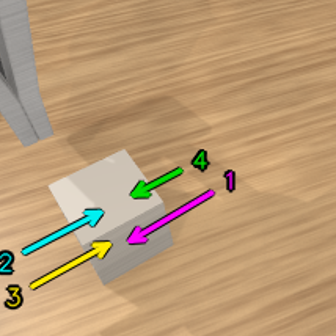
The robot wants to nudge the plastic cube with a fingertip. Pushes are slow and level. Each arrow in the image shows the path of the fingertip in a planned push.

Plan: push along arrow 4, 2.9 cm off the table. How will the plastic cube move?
It slides along with almost no turn.
